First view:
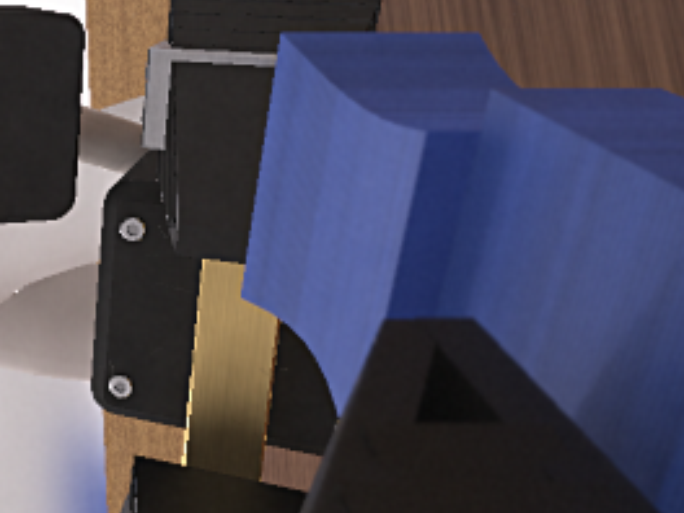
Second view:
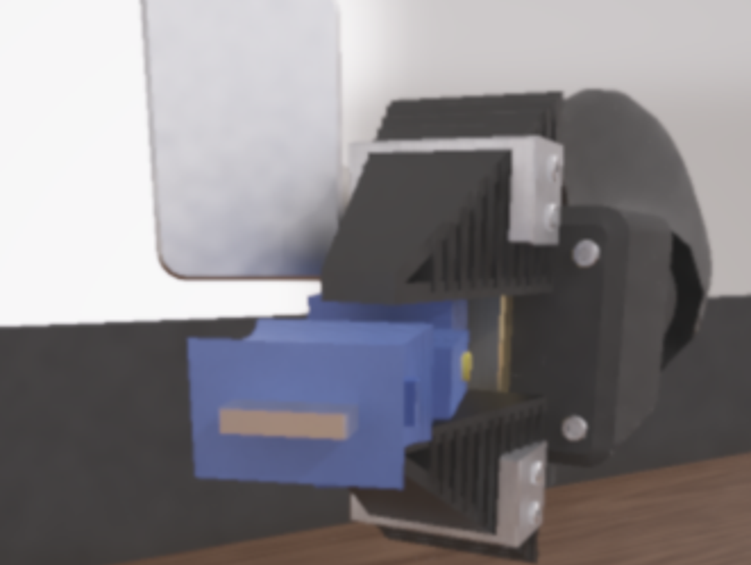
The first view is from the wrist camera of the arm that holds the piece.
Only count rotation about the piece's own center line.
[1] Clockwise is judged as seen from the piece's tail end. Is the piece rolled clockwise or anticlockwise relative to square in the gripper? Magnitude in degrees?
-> 0 degrees
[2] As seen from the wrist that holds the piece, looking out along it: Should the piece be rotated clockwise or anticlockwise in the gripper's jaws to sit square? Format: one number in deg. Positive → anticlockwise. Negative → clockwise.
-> 0
